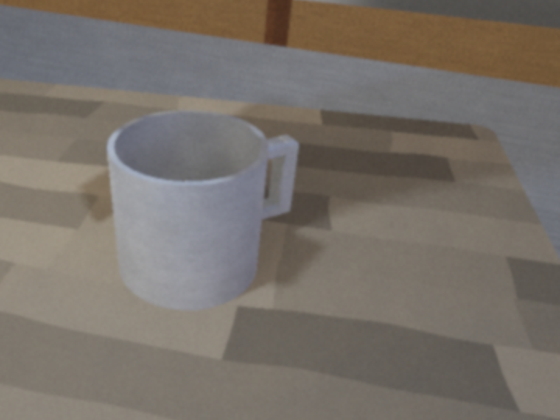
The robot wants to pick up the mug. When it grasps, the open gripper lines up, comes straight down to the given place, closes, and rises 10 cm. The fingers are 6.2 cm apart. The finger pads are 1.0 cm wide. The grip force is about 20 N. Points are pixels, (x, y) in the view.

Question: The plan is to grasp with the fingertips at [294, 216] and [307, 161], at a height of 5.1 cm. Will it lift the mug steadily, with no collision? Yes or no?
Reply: No
